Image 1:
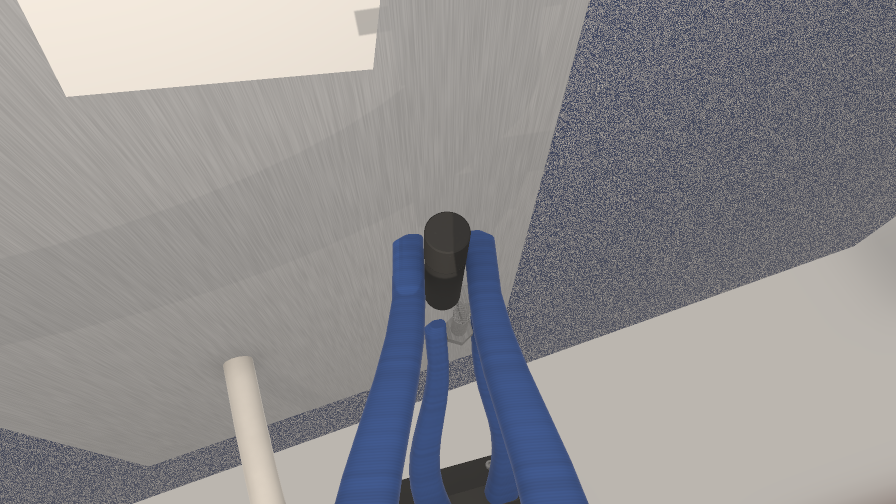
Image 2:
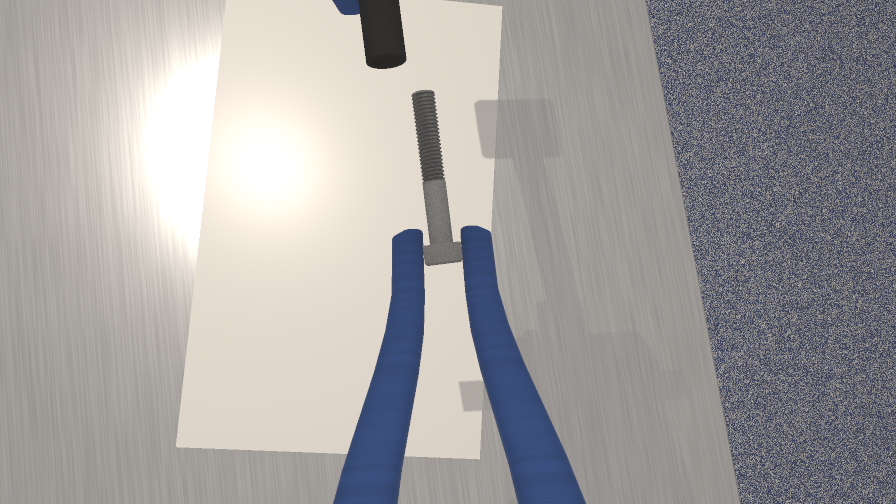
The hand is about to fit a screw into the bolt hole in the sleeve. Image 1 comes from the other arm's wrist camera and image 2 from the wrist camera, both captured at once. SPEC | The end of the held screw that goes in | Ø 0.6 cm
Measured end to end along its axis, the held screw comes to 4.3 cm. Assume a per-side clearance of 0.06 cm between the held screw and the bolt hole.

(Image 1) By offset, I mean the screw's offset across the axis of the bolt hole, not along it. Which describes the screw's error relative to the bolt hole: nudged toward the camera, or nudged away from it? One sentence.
It's nudged away from the camera.
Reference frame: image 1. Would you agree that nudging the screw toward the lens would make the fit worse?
No
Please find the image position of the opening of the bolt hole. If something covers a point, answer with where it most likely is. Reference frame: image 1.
(442, 293)
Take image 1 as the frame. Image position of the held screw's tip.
(466, 293)
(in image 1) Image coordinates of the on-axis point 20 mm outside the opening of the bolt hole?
(440, 314)
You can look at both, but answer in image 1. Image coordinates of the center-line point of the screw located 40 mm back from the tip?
(458, 329)
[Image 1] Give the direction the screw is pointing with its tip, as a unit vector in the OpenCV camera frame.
[0.04, -0.40, -0.92]
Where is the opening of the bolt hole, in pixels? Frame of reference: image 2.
(386, 61)
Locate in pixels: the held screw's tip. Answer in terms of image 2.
(422, 93)
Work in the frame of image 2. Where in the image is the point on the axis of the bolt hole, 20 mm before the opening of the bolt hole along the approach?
(396, 140)
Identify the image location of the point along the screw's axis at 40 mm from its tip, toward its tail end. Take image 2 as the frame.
(442, 252)
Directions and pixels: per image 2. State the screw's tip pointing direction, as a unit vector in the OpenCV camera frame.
[-0.12, -0.99, 0.02]
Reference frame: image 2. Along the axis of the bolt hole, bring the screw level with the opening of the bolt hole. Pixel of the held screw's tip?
(418, 58)
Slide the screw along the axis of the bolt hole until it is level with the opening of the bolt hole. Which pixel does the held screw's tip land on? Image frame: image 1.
(468, 283)
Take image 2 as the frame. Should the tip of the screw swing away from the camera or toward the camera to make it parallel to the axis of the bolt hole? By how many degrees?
0°
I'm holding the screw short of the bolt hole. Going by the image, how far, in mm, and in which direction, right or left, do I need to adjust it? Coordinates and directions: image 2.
8.0 mm, left
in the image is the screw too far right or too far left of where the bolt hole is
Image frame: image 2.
too far right
